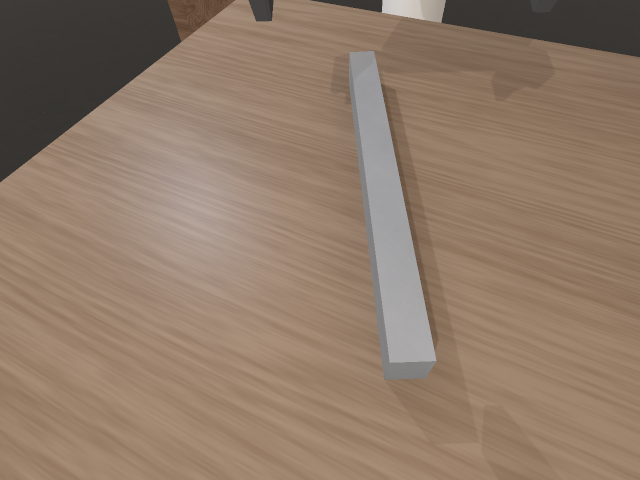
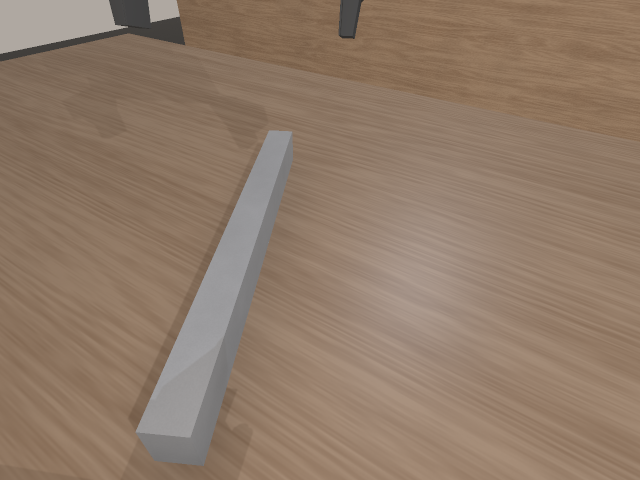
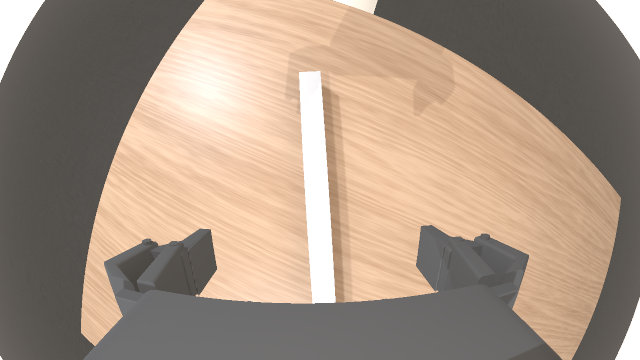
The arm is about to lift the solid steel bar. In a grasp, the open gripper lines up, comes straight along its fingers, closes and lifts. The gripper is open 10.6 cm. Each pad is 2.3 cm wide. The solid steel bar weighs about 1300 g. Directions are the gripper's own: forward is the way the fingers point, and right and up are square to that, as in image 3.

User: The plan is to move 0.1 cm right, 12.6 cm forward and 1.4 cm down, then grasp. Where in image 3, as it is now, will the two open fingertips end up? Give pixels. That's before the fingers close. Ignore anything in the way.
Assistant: [263, 208] and [370, 207]

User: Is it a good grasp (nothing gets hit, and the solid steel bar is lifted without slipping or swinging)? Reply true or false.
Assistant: true

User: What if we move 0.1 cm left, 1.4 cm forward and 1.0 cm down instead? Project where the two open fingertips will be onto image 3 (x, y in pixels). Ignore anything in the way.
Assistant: [224, 254] and [406, 251]

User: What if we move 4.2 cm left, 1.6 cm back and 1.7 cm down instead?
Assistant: [142, 282] and [340, 297]
